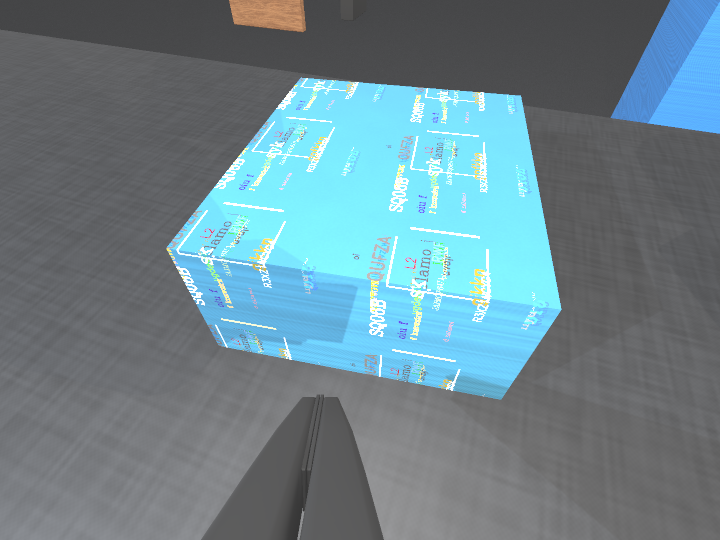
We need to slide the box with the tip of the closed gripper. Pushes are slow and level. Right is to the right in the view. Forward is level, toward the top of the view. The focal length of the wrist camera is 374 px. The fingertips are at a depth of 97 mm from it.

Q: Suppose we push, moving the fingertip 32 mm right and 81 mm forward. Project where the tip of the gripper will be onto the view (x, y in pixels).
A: (414, 210)

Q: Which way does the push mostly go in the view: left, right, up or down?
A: up

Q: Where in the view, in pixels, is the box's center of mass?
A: (383, 209)

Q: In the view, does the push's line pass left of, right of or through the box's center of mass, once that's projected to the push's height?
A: Right of it

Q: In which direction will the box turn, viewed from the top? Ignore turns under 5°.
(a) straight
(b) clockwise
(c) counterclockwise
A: c
